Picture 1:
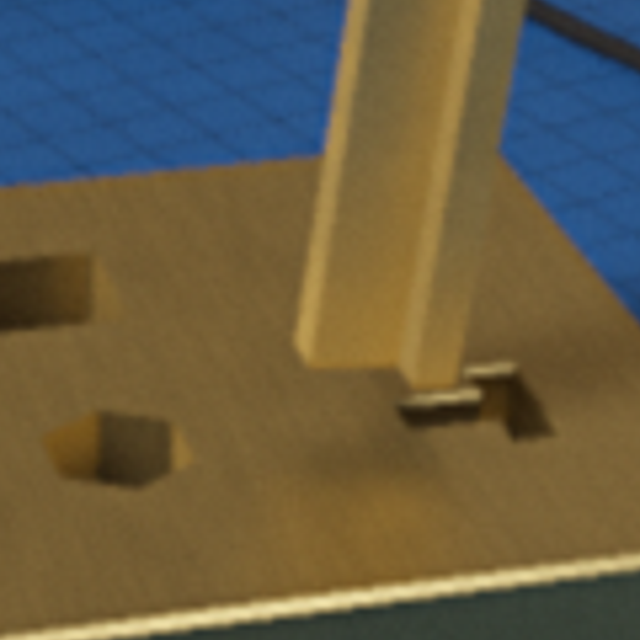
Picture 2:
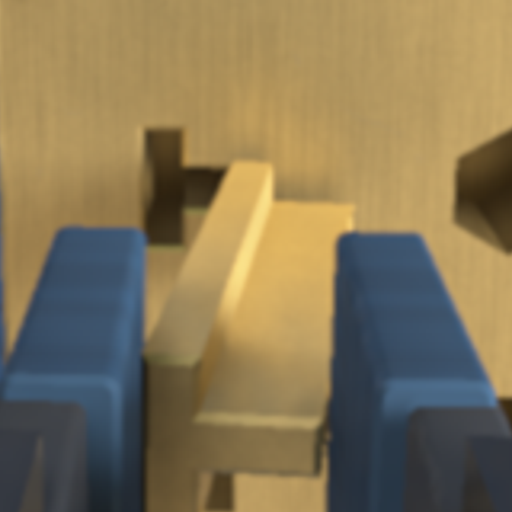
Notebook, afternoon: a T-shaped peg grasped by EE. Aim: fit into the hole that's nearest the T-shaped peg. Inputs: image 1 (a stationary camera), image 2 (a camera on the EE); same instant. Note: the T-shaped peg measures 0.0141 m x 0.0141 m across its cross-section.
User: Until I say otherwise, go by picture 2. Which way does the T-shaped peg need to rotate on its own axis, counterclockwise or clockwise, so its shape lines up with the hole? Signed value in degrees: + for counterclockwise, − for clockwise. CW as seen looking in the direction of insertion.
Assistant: 1
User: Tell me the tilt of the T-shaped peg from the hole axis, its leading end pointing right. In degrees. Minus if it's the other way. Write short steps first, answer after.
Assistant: Leading end at (292, 221)
50 mm back along its center line: (256, 354)
If it were straight, that would be at (315, 355)
The difference has a component of 59.8 px left
At about 11.14 px/mm, that's 59.8 / 11.14 = 5.4 mm
Its back end leans asin(5.4 / 50) = 6° that way, so its leading end points right
=> 6
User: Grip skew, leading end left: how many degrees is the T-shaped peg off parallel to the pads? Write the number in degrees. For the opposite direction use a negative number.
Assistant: -6
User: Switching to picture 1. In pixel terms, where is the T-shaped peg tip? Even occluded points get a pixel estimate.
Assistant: (367, 359)
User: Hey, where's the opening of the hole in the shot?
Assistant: (470, 407)
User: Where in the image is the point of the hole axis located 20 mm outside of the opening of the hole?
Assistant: (482, 233)
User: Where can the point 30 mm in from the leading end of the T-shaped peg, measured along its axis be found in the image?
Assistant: (413, 87)
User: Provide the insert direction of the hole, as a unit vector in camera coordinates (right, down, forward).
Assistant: [-0.02, 0.87, 0.49]
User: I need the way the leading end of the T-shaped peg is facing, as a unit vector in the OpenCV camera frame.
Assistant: [-0.12, 0.88, 0.46]
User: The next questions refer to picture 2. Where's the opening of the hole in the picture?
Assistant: (203, 189)
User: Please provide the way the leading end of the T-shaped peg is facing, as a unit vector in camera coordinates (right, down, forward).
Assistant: [0.08, -0.30, 0.95]
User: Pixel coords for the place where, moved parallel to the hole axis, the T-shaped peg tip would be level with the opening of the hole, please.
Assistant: (290, 210)
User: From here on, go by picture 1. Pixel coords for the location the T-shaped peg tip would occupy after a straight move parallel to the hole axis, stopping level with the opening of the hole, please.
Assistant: (364, 407)
